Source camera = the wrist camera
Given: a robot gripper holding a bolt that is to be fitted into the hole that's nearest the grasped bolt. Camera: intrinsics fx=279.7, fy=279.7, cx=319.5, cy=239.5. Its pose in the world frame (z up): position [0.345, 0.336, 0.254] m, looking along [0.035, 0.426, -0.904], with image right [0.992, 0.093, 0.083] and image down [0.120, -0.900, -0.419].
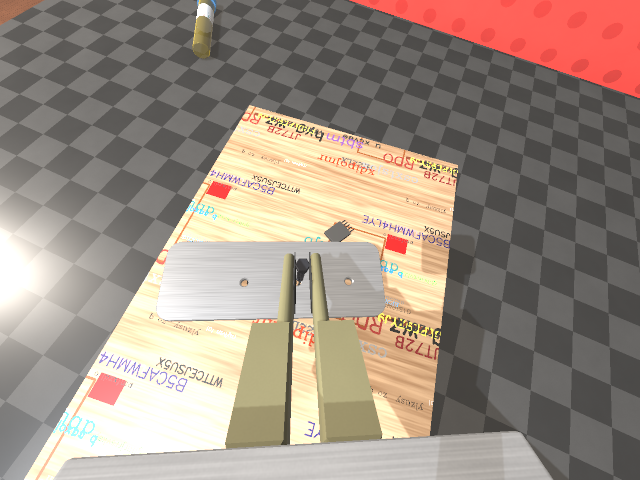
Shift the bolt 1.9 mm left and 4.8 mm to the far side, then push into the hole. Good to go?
No. Tilt the bolt's upper end 2 deg left and 3 deg to the far side, pivoting on its tip. Then make that move, and slide it straight in.

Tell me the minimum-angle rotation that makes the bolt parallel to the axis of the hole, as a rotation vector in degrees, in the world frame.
[-3, -2, 0]

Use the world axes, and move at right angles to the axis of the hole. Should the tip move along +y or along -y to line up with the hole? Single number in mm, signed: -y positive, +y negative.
-4.7

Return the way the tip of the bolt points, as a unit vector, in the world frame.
[-0.04, 0.04, -1.00]
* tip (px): (299, 278)
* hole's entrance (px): (297, 281)
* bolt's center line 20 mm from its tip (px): (301, 271)
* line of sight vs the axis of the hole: 16 deg
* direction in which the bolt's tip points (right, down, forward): [-0.12, 0.37, 0.92]
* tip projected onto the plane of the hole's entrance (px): (299, 287)
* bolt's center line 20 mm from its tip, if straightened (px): (300, 270)
